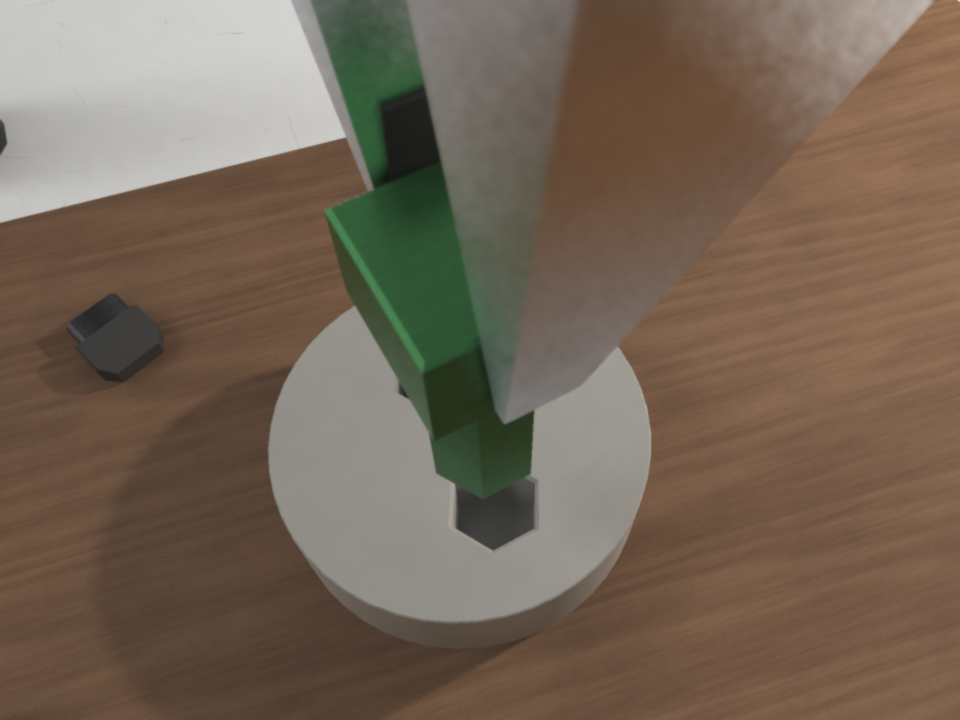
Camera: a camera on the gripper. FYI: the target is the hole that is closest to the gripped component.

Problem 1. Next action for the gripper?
Move the gripped component 1.8 mm right. Then push it straight in.
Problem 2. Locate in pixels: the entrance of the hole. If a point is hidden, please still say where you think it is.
[494, 503]
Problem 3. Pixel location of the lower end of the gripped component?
[484, 450]
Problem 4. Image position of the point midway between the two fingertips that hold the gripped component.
[479, 315]
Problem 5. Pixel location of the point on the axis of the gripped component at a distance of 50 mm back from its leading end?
[477, 335]
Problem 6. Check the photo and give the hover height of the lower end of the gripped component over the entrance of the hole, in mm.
35.2 mm
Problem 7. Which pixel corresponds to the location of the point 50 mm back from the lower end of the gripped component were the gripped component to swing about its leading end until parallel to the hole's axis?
[476, 337]
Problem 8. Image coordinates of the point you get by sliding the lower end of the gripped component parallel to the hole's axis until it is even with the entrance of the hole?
[487, 505]
